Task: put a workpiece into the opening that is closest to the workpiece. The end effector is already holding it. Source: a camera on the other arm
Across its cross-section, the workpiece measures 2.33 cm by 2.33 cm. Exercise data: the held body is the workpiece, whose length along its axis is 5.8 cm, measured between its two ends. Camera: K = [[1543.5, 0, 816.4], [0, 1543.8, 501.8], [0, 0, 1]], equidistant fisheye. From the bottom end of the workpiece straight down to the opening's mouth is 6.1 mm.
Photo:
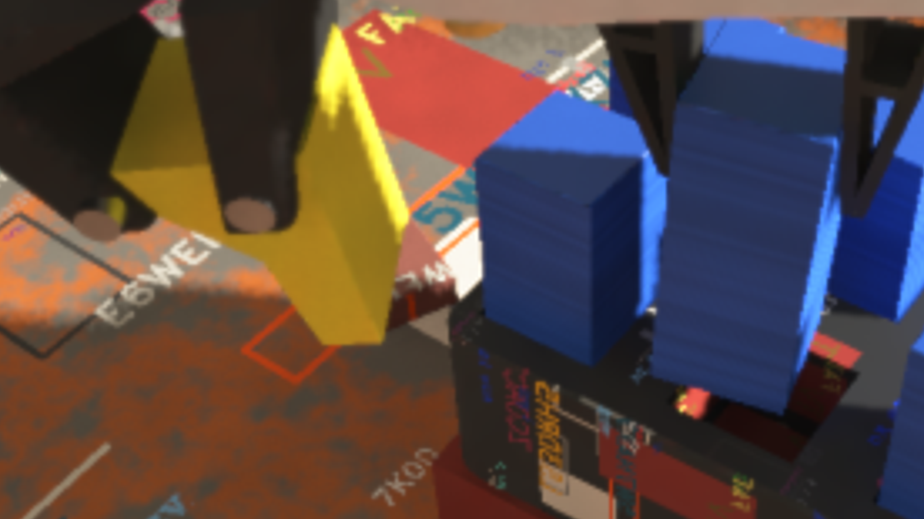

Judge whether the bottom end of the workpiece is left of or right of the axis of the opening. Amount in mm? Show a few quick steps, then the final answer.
Tip at (736, 348), opening at (764, 387)
Gap along the axis ≈ 6.1 mm
Pushed straight in, it lands at (734, 373)
Its miss has a component of 31.4 px left
Scale that way ≈ 5.74 px/mm
Offset = 31.4 / 5.74 = 5.5 mm
=> Left, 5.5 mm
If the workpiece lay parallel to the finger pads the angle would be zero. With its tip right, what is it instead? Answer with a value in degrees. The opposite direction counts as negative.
-5
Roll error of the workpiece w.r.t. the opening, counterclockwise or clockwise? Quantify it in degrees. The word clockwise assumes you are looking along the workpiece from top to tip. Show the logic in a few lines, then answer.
Across its tip, its midline runs from (672, 330) to (801, 367)
Matched to the opening, that would run from (678, 320) to (795, 378)
So it's rolled about 14° counterclockwise
=> Counterclockwise, 14°
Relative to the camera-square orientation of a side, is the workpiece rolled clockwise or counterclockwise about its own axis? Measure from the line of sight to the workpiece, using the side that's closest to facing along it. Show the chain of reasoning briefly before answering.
Across its tip, its midline runs from (672, 330) to (801, 367)
Square to the camera, that would run from (669, 339) to (803, 358)
So it's rolled about 11° clockwise
=> Clockwise
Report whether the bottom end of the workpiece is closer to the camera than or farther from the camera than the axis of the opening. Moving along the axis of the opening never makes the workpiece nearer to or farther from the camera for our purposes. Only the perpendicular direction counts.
Farther
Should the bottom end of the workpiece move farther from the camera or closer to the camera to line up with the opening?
Closer
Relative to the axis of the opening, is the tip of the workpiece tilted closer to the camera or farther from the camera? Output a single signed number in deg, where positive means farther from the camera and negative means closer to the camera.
1
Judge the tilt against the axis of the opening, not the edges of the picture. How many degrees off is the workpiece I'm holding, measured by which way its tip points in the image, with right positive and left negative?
-2°
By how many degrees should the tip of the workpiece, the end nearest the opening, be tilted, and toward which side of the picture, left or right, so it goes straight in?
2° to the right
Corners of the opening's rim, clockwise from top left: (738, 317), (860, 373), (792, 463), (665, 402)
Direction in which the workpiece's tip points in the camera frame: [-0.14, 0.61, 0.78]
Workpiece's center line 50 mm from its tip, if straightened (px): (757, 115)
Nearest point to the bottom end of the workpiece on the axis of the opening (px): (766, 363)
